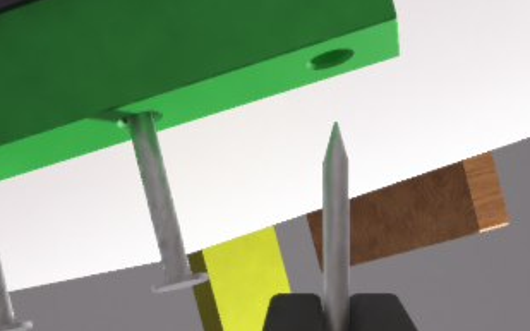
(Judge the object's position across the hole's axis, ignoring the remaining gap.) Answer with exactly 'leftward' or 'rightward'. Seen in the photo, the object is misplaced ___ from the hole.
leftward
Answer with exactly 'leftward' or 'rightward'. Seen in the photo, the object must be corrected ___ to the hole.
rightward
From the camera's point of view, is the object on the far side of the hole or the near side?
The far side
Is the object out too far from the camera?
Yes
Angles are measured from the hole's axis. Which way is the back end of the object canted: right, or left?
It's canted left.
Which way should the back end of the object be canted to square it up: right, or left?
It should be canted right.
